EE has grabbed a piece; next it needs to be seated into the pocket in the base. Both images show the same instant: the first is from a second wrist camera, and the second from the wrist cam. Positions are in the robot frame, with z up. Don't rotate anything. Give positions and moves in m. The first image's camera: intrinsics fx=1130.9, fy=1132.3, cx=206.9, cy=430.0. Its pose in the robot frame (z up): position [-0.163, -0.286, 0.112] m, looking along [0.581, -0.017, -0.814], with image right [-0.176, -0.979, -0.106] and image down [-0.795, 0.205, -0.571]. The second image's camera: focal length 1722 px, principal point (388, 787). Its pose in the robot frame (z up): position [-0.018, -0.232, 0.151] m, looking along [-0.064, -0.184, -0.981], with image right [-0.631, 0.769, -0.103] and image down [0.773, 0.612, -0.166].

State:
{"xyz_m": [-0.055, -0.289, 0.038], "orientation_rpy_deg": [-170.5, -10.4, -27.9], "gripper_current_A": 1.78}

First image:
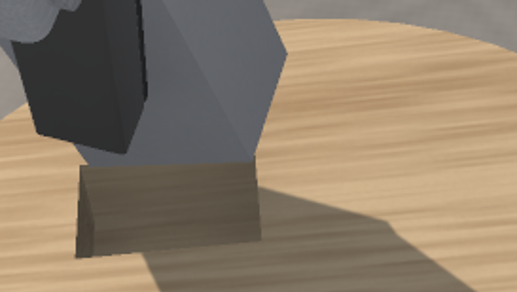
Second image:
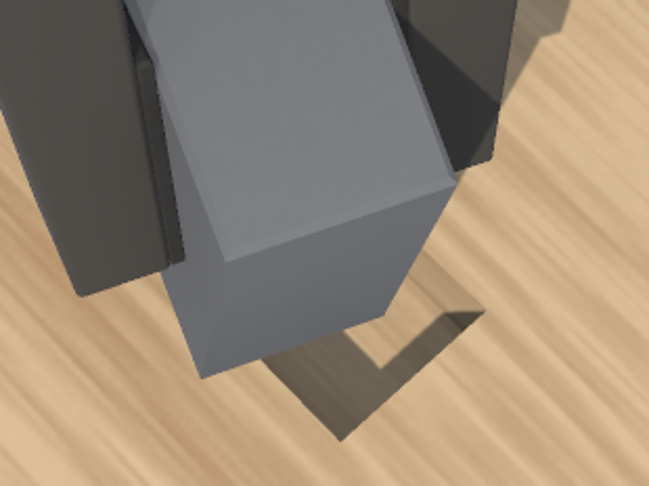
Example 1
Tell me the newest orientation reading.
[-170.5, -10.4, -27.9]
